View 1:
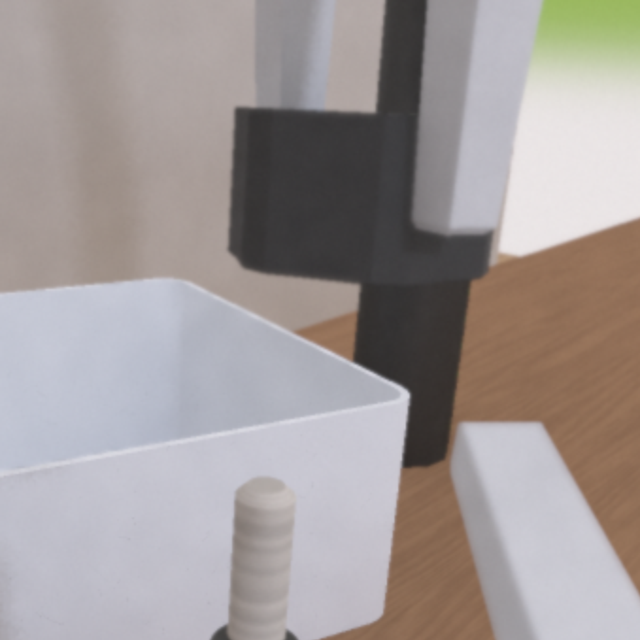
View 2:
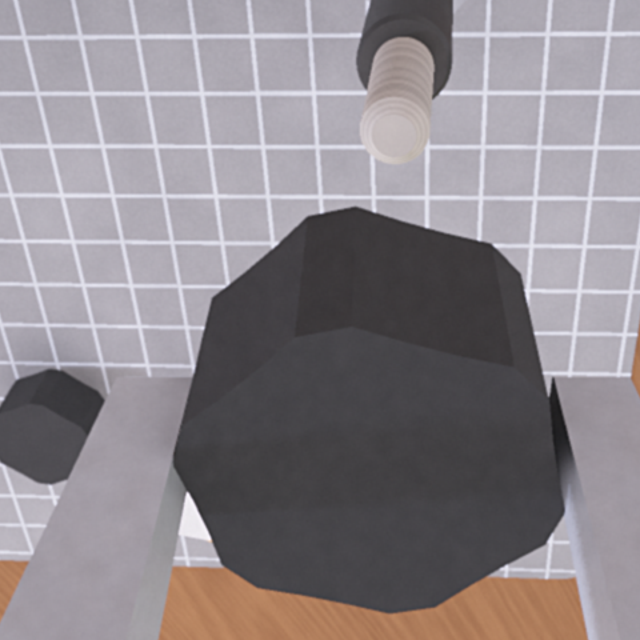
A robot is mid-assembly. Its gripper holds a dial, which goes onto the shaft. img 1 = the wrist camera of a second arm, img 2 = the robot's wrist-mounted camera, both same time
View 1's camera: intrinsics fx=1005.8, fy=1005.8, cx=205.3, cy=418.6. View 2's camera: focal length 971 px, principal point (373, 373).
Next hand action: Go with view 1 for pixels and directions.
Swing the dial's back end 4° closer to the camera, pivoting on its leading end. Move the dial 8.6 mm left and 4.6 mm closer to the camera. Then guide it straight on.
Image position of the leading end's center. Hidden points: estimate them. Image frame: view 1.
(353, 263)
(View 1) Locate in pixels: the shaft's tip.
(266, 484)
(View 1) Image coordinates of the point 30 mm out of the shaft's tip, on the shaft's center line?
(281, 253)
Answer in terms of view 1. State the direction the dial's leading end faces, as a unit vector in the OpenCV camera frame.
[-0.04, 0.95, 0.30]
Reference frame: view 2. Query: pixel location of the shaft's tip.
(394, 136)
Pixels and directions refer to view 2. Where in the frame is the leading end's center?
(373, 354)
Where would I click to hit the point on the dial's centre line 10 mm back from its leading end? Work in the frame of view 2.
(373, 425)
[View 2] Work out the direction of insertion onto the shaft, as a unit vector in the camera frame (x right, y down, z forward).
[0.07, -0.59, 0.80]
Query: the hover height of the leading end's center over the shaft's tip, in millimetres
28.3
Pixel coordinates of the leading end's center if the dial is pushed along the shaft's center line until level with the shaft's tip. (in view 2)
(390, 215)
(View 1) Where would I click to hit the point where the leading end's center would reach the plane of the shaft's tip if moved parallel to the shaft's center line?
(333, 475)
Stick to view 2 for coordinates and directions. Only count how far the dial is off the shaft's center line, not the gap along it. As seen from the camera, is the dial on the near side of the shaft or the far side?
far
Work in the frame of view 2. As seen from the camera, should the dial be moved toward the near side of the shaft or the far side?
near
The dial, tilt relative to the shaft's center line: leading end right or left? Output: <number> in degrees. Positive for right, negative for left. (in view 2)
-4
